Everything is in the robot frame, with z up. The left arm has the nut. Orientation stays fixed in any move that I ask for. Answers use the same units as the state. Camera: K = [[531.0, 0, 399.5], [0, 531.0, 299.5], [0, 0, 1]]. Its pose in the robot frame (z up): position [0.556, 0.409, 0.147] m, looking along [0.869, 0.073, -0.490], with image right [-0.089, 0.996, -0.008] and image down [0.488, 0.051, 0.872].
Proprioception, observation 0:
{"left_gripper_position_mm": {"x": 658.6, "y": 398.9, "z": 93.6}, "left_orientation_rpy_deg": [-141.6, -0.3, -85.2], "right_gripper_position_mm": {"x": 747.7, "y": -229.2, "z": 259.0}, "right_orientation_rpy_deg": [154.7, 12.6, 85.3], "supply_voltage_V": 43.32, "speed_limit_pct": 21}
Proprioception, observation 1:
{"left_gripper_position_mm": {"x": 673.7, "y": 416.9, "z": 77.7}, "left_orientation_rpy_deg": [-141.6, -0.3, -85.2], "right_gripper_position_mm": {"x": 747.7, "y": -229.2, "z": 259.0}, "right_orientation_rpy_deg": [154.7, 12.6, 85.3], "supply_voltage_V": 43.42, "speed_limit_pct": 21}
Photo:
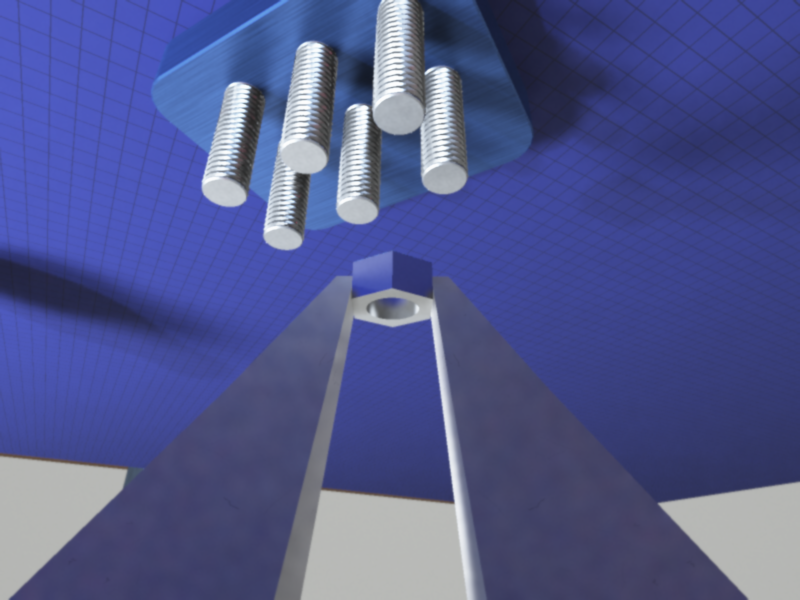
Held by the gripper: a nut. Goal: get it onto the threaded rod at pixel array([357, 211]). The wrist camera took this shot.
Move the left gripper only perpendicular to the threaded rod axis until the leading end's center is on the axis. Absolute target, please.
{"x": 675.7, "y": 407.1, "z": 77.7}

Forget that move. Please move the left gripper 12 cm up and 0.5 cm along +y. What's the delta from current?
{"x": 0.0, "y": 5.0, "z": 120.0}
